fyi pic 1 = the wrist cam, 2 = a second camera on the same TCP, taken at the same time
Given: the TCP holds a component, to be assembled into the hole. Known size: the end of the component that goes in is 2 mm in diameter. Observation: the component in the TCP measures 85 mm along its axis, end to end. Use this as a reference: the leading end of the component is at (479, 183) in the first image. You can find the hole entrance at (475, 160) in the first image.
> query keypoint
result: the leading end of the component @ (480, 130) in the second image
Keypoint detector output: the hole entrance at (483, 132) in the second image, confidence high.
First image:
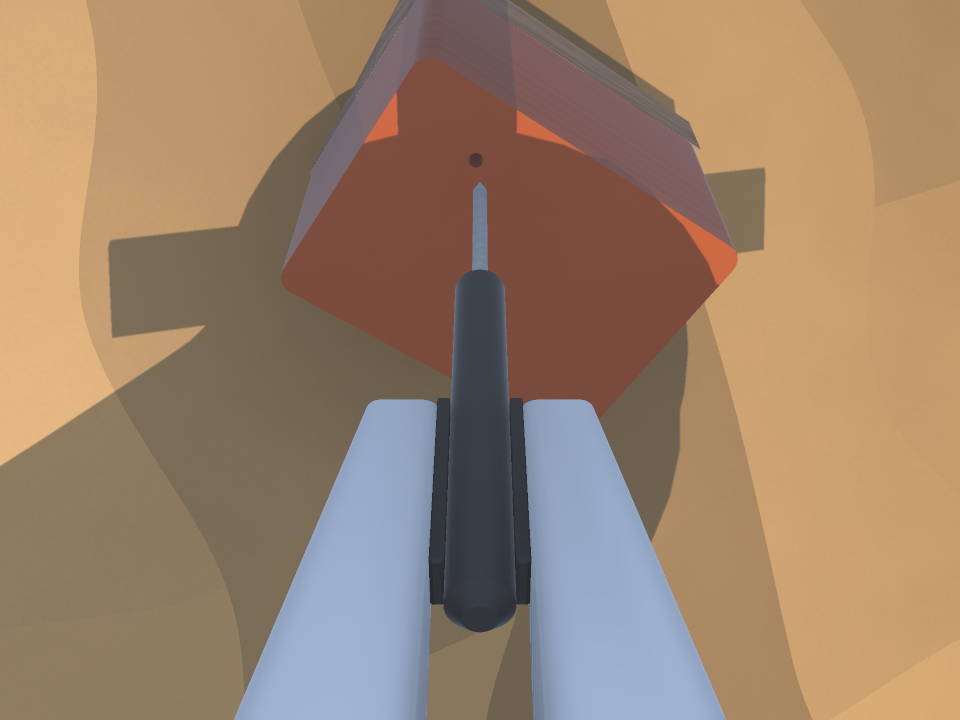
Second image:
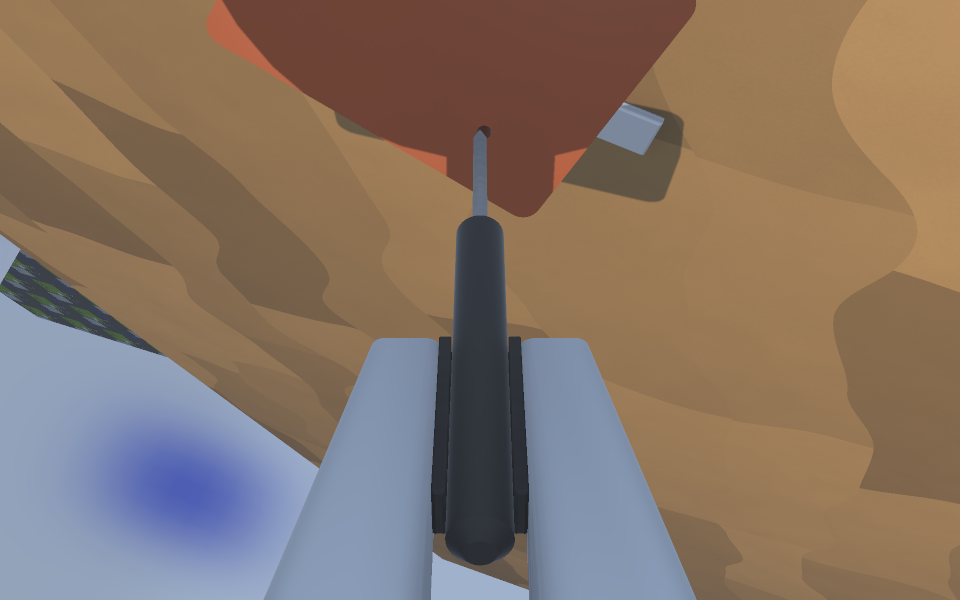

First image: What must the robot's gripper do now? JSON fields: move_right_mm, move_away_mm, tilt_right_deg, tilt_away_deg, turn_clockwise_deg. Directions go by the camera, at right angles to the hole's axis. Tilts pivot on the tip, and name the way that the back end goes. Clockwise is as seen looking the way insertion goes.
{"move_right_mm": -0.6, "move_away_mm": -2.0, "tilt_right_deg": 0, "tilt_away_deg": 0, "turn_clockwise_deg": 0}

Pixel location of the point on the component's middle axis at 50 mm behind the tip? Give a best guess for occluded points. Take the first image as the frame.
(479, 378)

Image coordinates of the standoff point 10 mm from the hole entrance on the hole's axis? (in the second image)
(484, 161)

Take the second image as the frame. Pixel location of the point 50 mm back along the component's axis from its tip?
(480, 320)

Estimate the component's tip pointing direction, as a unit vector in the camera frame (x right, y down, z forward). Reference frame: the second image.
[0.00, -0.57, 0.82]

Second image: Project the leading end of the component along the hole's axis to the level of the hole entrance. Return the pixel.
(480, 120)

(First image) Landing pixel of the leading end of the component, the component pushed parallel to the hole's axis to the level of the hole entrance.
(479, 172)

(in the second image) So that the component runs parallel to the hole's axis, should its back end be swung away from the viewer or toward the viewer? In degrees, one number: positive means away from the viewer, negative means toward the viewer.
0
